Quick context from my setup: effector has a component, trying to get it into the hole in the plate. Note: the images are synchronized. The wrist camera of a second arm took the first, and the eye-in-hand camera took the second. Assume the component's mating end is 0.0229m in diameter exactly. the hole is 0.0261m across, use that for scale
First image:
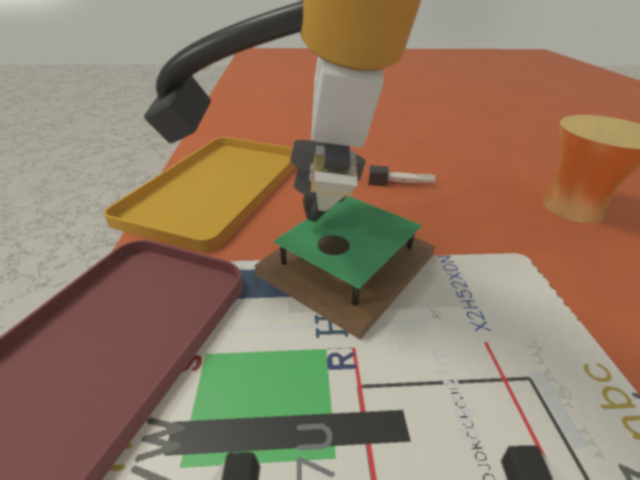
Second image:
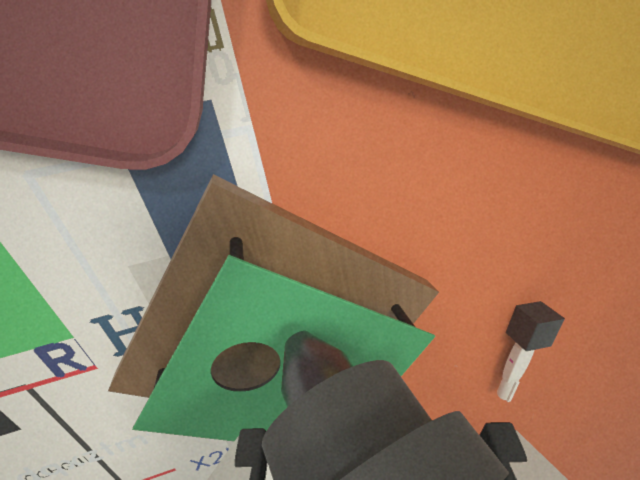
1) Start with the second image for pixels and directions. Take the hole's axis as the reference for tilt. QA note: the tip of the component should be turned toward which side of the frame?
Right
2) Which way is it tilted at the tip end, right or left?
left
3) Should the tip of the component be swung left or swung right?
It should be swung right.
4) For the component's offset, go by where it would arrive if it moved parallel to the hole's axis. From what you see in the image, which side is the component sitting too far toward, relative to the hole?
The right
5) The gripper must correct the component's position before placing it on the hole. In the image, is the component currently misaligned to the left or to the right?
To the right
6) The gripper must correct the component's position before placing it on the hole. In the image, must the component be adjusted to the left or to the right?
To the left
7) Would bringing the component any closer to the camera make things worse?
Yes
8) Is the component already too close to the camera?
Yes
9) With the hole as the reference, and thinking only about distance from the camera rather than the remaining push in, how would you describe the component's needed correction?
Further from the camera
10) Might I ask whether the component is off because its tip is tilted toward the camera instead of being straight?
Yes
